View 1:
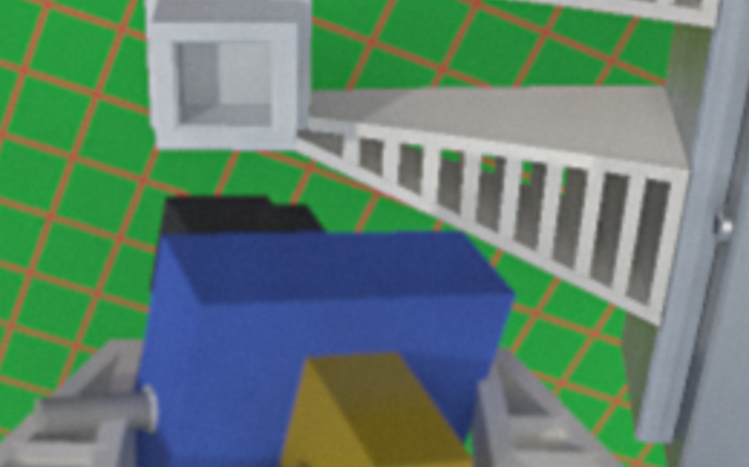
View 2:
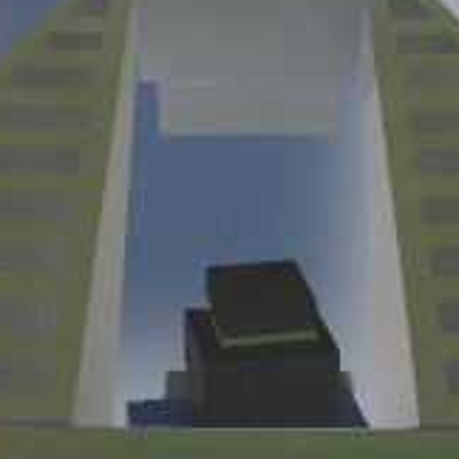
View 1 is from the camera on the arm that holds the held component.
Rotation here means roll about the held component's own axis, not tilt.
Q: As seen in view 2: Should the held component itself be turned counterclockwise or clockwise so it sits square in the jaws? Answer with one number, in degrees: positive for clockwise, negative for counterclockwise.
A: 12
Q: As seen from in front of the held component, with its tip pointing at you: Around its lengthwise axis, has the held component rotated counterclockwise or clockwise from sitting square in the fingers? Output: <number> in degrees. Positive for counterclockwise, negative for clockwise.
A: 12
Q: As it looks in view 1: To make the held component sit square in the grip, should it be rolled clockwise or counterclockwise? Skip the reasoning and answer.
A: counterclockwise
